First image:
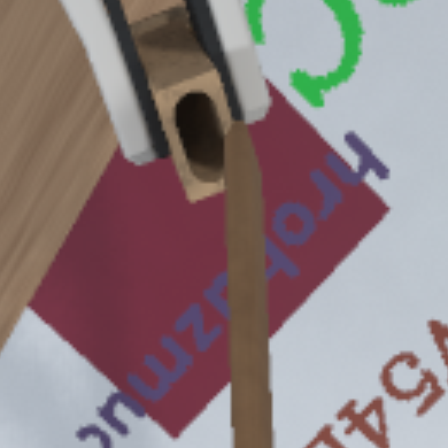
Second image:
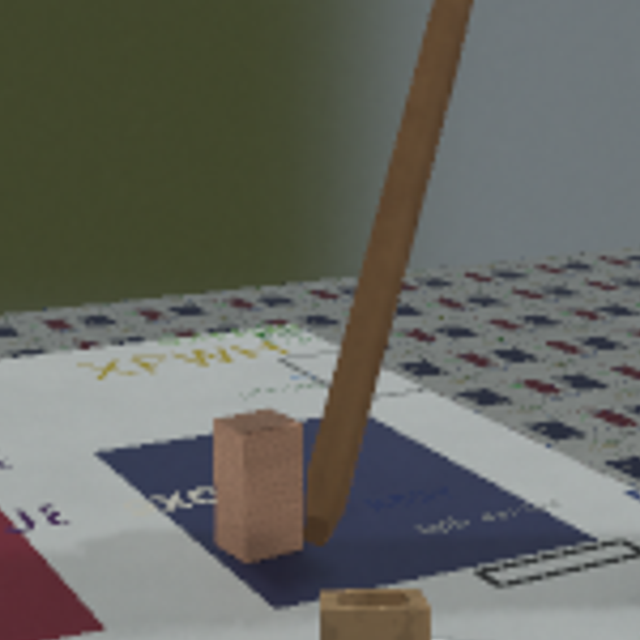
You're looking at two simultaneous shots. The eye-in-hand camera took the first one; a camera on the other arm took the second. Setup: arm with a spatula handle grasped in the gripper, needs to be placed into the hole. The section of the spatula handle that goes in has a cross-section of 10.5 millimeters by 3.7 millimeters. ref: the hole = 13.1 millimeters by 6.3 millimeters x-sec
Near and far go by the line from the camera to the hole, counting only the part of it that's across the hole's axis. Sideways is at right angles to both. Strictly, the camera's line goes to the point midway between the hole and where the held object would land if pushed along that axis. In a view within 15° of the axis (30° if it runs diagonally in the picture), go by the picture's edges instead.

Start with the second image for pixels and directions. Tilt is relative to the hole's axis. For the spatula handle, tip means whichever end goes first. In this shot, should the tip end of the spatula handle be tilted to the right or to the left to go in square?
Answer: It should be tilted to the right.

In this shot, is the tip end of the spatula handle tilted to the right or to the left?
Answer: It's tilted to the left.

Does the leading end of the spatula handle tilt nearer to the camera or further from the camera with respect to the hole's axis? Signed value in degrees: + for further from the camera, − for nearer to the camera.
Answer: -27.6

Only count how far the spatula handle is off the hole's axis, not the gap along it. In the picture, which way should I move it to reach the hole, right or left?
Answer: right

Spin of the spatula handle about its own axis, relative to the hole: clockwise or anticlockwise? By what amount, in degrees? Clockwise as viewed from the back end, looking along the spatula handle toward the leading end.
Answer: 0.5 deg clockwise

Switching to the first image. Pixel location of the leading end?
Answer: [242, 137]

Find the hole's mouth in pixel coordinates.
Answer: [203, 138]

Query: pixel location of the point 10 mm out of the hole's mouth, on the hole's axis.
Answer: [213, 159]

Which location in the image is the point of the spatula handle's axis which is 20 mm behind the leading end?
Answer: [246, 253]

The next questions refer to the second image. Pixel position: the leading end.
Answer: [315, 531]

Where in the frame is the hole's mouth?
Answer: [372, 598]

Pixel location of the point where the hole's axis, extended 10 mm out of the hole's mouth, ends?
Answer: [369, 487]

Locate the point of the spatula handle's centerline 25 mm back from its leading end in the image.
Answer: [377, 294]

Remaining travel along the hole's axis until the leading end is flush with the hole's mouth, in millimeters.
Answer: 6.2 mm

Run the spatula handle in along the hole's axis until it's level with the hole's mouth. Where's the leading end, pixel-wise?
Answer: [318, 600]

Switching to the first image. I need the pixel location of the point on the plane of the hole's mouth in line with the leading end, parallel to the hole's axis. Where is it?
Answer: [234, 124]
